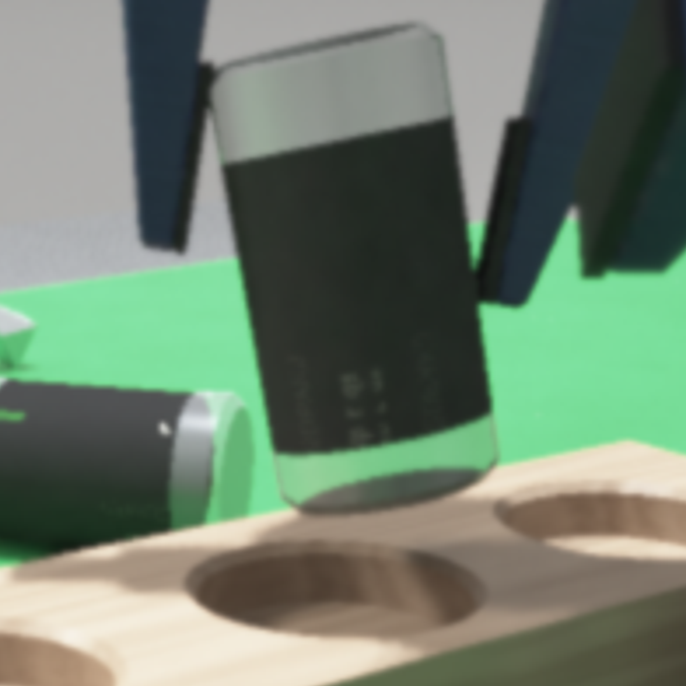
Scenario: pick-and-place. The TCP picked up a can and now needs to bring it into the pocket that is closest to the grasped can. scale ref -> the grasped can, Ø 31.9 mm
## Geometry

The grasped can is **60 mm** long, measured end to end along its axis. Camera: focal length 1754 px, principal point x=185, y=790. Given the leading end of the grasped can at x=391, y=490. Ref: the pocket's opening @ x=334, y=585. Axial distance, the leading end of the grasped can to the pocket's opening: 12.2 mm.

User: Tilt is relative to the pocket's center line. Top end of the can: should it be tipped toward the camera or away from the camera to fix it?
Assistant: toward
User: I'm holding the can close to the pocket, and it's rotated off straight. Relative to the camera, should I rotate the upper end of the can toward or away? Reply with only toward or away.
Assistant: toward
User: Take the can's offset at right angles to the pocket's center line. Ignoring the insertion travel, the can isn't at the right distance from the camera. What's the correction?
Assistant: Bring it closer to the camera.
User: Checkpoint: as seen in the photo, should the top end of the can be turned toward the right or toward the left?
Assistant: right
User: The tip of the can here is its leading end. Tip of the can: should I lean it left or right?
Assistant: Left.
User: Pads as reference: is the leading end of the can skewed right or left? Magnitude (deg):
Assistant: 20° right
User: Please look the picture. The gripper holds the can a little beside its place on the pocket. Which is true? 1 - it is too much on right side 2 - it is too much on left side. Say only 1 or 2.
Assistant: 1
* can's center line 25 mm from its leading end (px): x=363, y=314
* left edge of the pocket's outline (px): x=195, y=579
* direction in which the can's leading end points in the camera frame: [0.19, 0.93, 0.33]
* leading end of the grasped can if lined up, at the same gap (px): x=338, y=502
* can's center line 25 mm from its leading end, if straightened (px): x=401, y=313
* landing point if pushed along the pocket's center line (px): x=386, y=572
